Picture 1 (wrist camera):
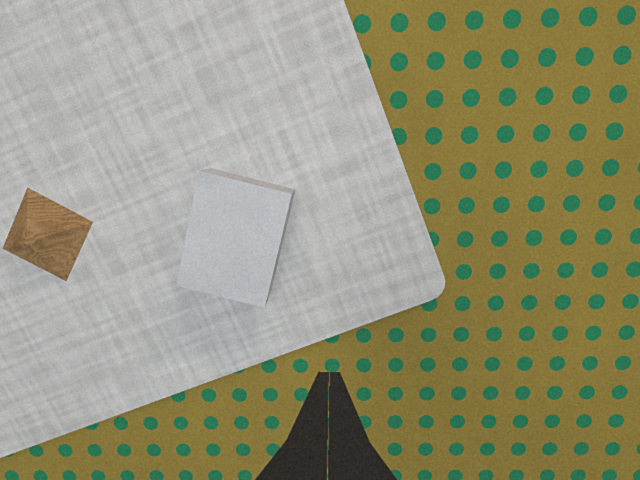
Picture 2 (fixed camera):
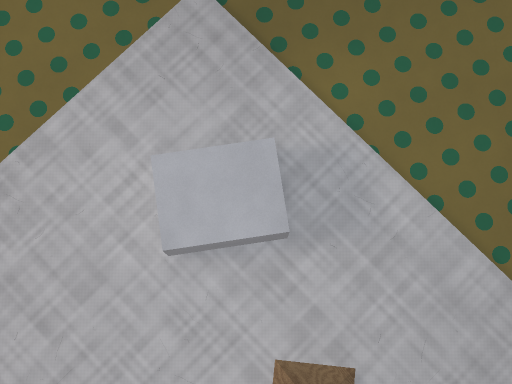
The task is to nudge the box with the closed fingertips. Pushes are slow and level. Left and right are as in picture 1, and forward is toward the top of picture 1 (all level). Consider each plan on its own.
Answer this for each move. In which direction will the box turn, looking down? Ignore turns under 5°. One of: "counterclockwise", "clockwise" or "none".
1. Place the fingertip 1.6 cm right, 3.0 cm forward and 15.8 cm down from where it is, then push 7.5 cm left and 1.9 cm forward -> counterclockwise
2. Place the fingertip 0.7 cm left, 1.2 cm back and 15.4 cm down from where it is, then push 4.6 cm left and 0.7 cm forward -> clockwise
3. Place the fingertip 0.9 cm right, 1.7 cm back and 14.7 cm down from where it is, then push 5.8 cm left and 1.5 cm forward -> clockwise
